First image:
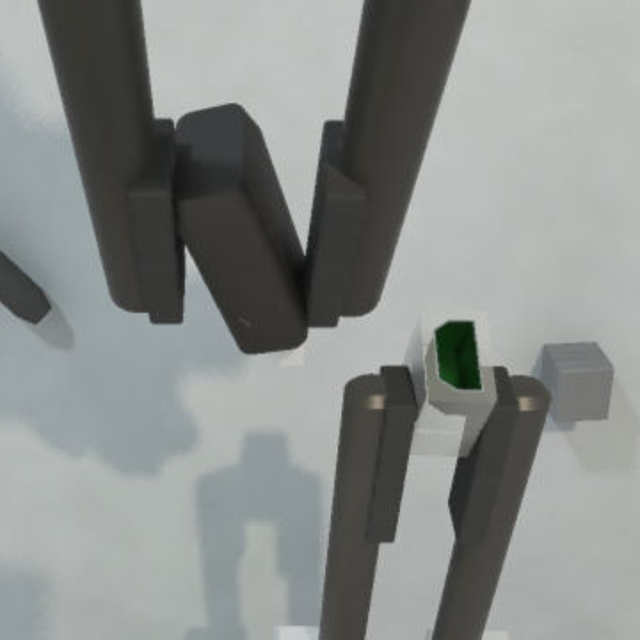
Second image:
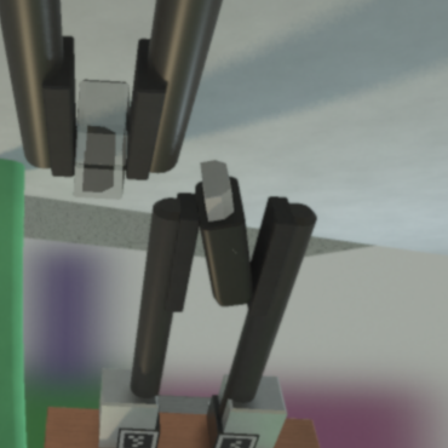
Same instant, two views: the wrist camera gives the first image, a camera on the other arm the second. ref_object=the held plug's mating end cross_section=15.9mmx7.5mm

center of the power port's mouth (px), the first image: (457, 354)
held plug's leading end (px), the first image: (285, 332)
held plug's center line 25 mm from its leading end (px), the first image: (252, 254)
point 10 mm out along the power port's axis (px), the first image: (469, 324)
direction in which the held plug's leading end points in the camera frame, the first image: [0.31, 0.46, 0.83]
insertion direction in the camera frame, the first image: [0.00, 0.49, 0.87]
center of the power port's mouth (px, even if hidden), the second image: (98, 171)
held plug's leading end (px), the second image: (215, 177)
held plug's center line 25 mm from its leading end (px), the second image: (224, 235)
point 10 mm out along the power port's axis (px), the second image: (96, 196)
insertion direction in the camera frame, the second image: [0.04, -0.64, -0.76]
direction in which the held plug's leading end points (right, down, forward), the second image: [-0.27, -0.65, -0.71]
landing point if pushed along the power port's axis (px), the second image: (216, 172)
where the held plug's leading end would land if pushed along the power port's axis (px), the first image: (284, 338)
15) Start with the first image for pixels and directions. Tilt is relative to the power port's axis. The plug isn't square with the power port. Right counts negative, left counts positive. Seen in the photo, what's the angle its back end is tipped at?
17°
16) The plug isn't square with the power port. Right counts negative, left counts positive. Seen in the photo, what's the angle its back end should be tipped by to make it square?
-17°
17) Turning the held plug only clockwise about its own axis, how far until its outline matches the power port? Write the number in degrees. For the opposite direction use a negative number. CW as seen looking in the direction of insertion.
0
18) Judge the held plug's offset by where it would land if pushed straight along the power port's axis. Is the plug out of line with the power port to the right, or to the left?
left
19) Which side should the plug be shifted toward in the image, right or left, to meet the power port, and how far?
Right, 33 mm
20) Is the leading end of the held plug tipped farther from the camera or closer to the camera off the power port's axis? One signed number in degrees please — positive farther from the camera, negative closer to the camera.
6
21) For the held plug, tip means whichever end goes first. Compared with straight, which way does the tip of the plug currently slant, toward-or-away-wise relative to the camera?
Away from the camera
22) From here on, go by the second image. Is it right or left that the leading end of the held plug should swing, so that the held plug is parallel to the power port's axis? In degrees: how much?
18° right
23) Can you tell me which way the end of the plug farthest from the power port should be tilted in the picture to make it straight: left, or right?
Left
